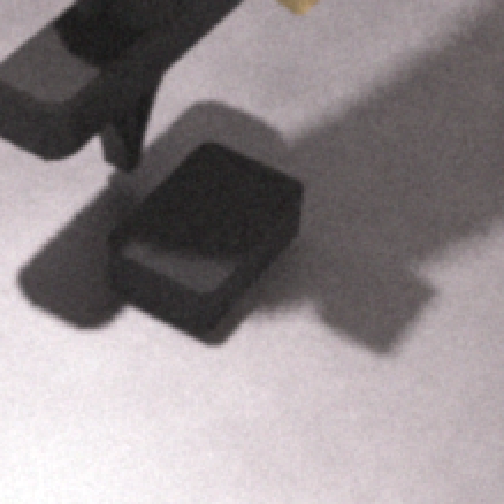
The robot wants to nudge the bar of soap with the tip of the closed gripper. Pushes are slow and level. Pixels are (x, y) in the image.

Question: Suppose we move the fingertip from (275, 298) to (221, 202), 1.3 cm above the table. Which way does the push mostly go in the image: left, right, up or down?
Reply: up

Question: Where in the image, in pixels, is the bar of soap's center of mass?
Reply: (205, 234)

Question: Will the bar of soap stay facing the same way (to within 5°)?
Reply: No
